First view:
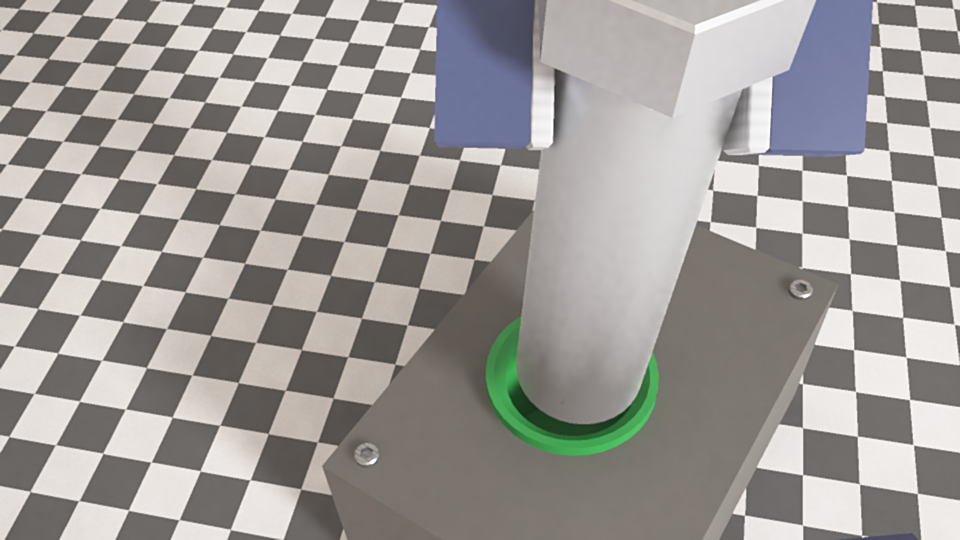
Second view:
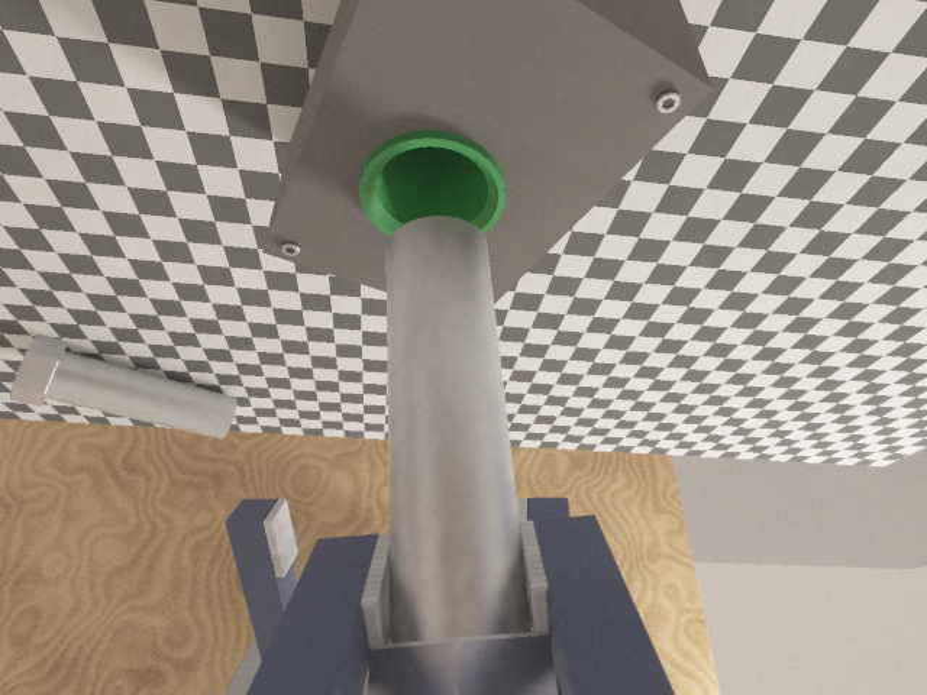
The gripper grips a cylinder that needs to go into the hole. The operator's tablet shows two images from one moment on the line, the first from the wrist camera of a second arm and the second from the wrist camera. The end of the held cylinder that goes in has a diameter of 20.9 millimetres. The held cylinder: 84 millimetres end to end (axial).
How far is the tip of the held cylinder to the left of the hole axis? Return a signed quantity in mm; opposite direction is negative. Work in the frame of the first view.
-1
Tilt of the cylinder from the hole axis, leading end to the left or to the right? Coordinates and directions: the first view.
left
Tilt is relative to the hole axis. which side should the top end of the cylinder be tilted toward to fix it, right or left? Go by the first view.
left
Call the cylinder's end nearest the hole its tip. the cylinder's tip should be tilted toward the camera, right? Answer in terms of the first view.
yes
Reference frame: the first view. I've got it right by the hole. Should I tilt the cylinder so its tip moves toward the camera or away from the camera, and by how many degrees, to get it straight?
Tip toward the camera, 4°
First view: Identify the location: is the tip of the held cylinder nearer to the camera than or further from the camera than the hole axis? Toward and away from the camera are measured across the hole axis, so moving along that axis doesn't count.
nearer
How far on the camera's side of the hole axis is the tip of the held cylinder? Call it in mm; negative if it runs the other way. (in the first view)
5
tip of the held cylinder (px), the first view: [578, 366]
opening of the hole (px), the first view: [571, 371]
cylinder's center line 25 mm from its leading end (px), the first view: [598, 280]
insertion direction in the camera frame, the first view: [0.04, 0.64, 0.77]
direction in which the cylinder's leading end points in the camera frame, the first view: [-0.03, 0.58, 0.81]
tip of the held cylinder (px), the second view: [436, 249]
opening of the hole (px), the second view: [432, 199]
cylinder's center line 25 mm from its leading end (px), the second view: [443, 356]
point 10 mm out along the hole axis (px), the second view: [431, 234]
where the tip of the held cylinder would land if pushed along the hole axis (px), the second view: [438, 217]
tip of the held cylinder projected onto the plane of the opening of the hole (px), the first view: [576, 397]
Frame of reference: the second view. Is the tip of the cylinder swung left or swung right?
It's swung left.
